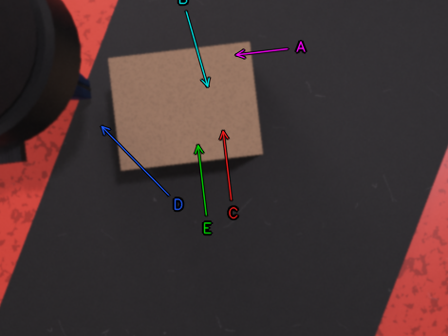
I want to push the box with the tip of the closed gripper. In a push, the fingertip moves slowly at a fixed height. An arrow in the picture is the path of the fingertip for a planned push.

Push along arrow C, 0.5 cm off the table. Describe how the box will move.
It slides, and turns counterclockwise by about 10° (seen from above).
